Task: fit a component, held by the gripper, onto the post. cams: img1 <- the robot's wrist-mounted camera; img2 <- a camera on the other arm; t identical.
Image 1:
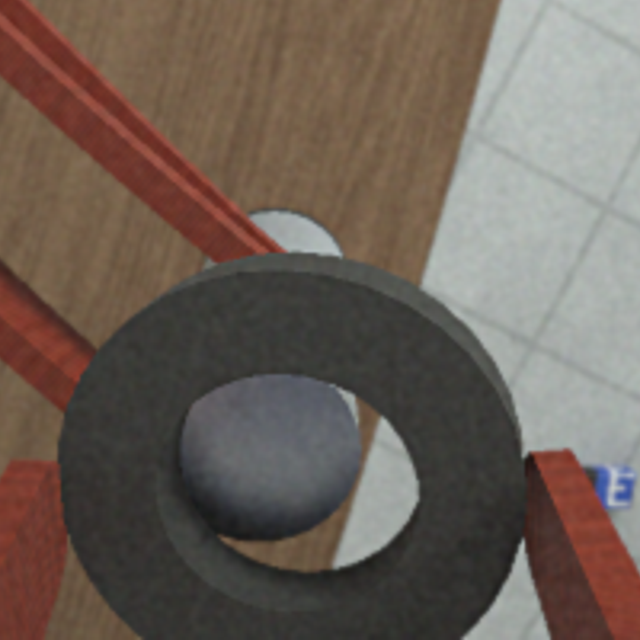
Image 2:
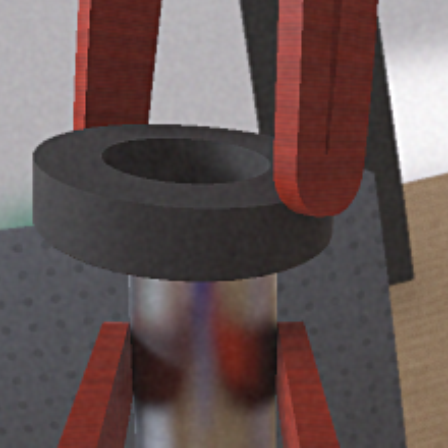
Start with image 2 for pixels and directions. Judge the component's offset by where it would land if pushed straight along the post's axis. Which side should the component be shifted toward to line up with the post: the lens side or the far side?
the lens side

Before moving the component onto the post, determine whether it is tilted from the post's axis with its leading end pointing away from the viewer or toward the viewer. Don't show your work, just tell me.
Away

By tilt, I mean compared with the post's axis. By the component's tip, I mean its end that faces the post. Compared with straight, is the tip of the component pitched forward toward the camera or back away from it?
The tip is pitched back away from the camera.

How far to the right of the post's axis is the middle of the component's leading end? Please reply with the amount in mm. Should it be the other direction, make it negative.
-2.9

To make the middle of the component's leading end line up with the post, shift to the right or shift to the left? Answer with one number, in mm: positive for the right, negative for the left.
2.9

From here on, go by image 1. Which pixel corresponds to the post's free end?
(256, 451)

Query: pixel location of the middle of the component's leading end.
(300, 462)

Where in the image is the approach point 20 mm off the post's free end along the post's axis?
(247, 527)

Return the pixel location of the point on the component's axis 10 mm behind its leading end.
(285, 497)

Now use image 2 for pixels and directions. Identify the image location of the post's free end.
(202, 250)

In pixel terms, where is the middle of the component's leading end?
(182, 221)

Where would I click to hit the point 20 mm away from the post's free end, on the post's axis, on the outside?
(200, 117)

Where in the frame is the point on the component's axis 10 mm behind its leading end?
(185, 159)

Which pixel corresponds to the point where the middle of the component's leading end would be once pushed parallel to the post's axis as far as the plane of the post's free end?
(182, 244)

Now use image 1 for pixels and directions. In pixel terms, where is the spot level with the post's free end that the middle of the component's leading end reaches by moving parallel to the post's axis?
(300, 450)
